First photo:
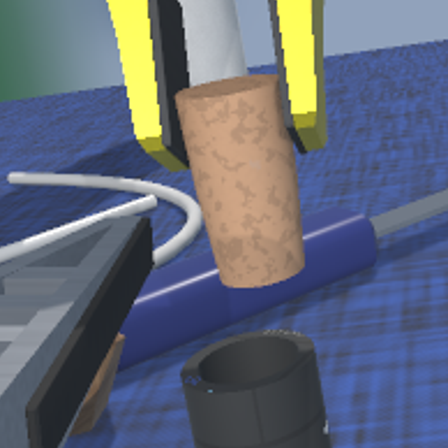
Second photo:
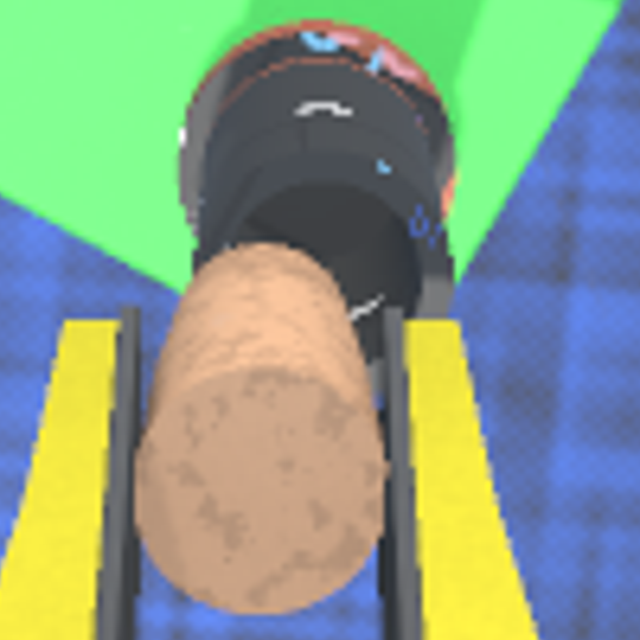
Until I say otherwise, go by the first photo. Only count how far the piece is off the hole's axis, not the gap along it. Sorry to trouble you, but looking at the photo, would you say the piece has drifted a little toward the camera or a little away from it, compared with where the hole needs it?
toward
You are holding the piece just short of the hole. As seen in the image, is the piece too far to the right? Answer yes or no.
Yes
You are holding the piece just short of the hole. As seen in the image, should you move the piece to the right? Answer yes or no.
No
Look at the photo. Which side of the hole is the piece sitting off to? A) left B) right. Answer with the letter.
B
